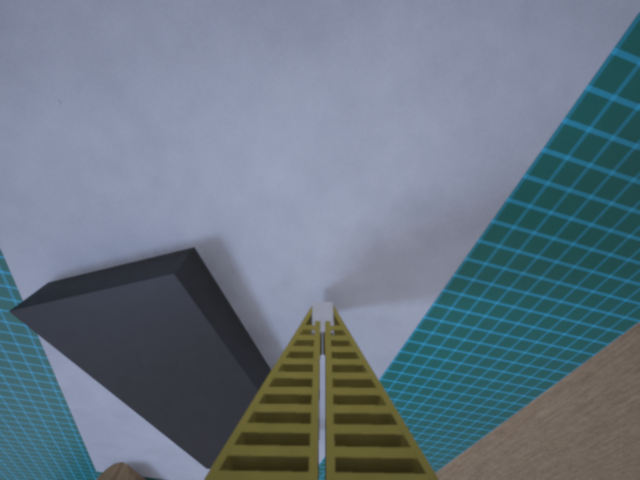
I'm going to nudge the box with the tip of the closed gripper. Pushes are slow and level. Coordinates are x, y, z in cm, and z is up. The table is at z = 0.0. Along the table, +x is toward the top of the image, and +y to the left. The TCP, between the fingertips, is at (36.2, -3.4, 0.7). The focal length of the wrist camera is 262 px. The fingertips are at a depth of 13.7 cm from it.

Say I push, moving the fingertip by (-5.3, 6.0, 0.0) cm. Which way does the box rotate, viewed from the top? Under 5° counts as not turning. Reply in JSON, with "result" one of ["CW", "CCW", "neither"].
{"result": "neither"}
